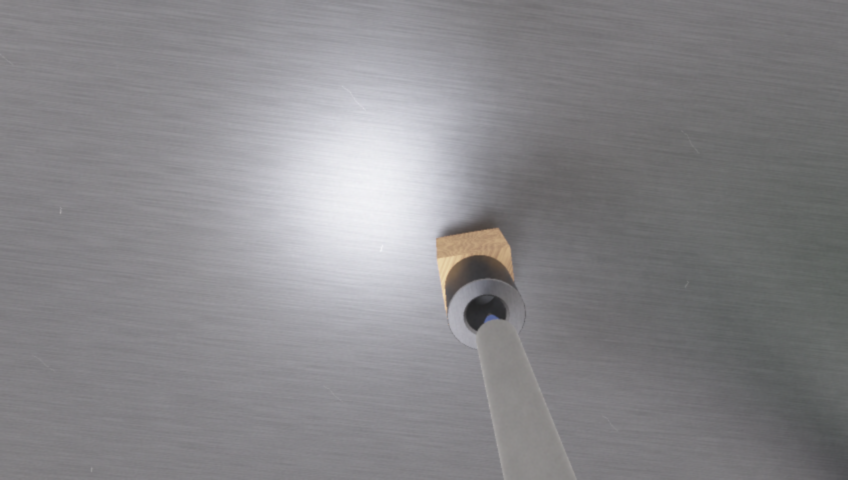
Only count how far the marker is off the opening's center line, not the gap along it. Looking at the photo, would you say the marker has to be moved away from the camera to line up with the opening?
Yes

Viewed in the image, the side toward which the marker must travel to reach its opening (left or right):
Left
